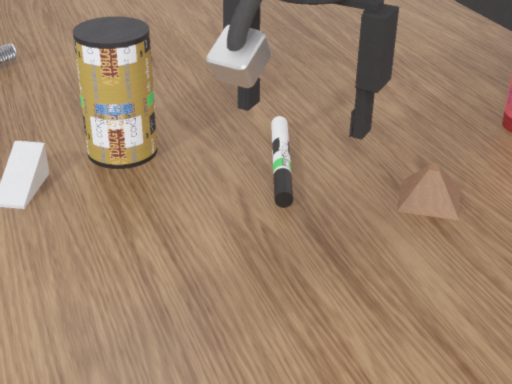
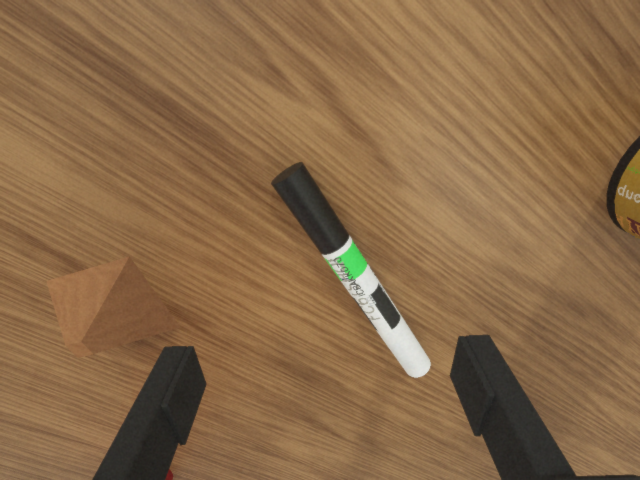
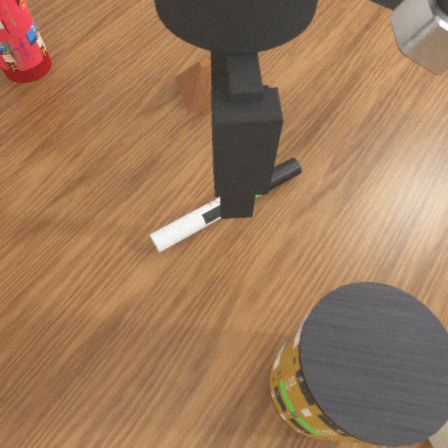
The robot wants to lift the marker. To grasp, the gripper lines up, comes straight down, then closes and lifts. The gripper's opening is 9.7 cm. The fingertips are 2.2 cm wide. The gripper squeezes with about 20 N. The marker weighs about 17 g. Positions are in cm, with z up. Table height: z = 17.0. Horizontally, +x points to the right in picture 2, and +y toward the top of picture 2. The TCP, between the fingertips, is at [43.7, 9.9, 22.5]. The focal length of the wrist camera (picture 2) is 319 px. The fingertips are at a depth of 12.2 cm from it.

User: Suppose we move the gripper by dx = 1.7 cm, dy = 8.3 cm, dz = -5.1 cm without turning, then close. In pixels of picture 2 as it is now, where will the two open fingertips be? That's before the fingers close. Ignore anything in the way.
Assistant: [246, 116] and [493, 103]

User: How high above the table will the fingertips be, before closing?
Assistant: 0.4 cm

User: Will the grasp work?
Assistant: No.
